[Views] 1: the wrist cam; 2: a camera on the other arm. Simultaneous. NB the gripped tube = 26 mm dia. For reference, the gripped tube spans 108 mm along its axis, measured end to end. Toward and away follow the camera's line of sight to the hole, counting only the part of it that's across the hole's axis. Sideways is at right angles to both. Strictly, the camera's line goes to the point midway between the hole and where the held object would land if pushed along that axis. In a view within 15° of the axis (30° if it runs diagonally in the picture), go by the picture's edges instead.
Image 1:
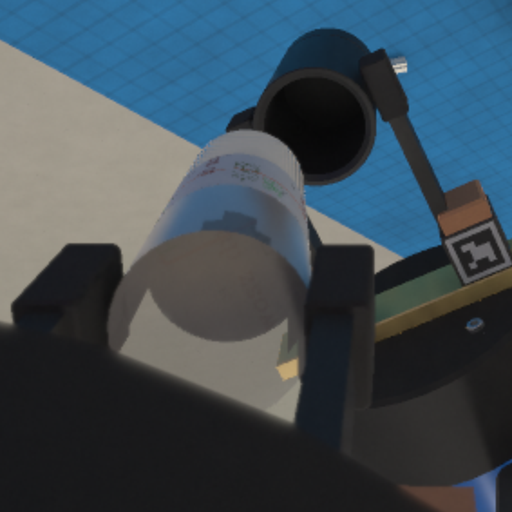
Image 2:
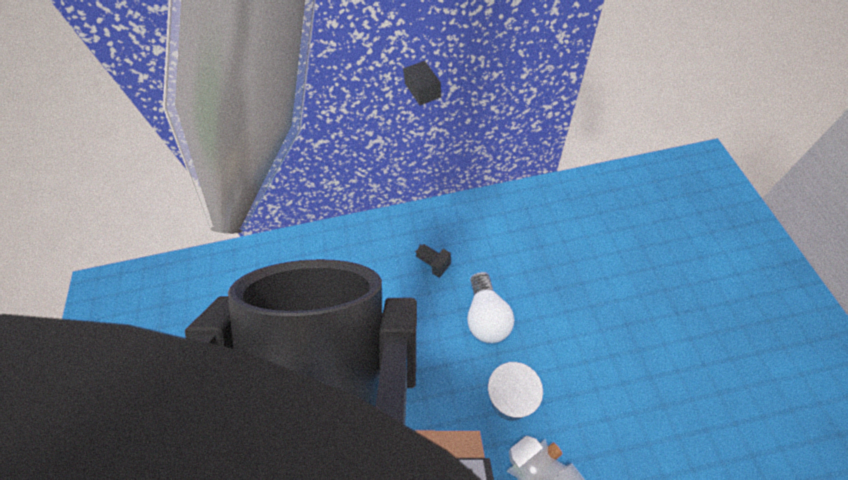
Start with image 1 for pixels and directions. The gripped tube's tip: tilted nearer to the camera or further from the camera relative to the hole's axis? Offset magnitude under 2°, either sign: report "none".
further

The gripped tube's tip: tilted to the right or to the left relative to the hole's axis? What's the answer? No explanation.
left

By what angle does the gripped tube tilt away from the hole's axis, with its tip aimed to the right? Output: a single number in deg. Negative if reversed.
-3

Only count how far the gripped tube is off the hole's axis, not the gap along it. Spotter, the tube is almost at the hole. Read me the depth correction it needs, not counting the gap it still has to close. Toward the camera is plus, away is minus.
+12.0 mm

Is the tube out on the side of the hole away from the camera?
Yes

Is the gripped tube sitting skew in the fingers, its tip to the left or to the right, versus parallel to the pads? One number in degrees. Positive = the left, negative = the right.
7

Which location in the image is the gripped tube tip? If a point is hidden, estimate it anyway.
[251, 166]

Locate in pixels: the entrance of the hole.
[314, 128]

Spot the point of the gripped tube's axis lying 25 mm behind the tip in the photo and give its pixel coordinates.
[246, 188]

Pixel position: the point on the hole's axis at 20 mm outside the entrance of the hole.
[308, 151]

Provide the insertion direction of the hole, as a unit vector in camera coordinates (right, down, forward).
[-0.01, -0.29, 0.96]

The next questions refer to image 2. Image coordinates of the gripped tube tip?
[226, 230]

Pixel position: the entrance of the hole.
[307, 282]

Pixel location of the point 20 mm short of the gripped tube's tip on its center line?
[234, 136]

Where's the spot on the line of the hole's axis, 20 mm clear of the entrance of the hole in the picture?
[302, 193]

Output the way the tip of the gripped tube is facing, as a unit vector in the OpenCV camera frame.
[-0.17, 0.97, 0.20]

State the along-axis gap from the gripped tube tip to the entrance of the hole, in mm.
11.7 mm

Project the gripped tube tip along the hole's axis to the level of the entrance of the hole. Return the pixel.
[231, 280]

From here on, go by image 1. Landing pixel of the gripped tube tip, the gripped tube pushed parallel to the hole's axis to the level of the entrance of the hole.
[257, 152]
